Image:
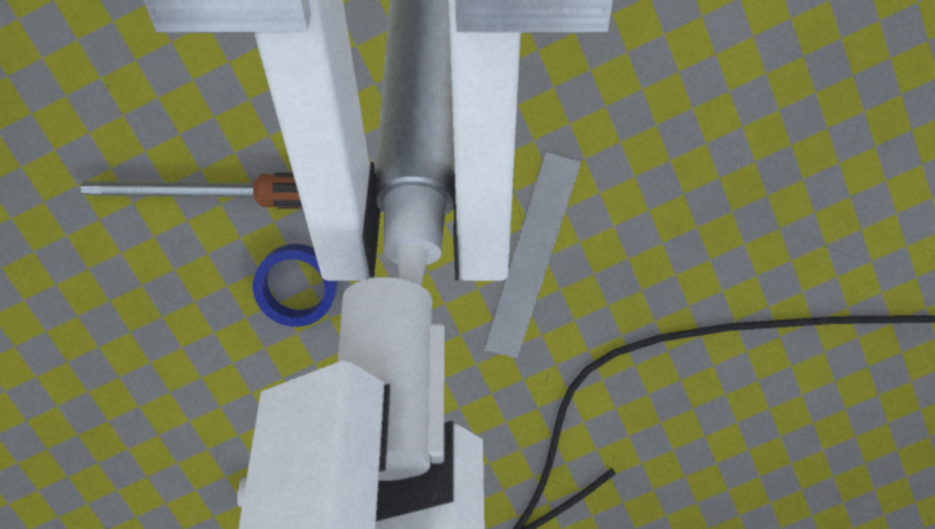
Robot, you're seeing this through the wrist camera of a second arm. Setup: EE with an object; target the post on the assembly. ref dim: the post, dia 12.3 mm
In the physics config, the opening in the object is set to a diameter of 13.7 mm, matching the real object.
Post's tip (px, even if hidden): x=410, y=287
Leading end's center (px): x=387, y=298
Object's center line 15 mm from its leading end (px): x=384, y=374
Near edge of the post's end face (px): x=411, y=283
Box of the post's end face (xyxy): [400, 283, 420, 292]
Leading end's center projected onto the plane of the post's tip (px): x=388, y=283
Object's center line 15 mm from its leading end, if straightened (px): x=382, y=376
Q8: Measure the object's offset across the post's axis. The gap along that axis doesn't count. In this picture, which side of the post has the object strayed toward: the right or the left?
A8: It has strayed toward the left.
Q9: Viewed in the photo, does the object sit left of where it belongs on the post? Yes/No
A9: Yes
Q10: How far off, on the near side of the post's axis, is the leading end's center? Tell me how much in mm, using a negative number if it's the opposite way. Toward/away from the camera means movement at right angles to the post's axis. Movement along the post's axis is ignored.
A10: 1.4
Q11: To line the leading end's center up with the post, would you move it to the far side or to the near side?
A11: Far side
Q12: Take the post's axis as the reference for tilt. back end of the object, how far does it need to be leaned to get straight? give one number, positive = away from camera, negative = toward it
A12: +3°
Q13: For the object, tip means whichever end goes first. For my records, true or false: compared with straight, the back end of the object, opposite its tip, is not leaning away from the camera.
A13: True
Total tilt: 3°
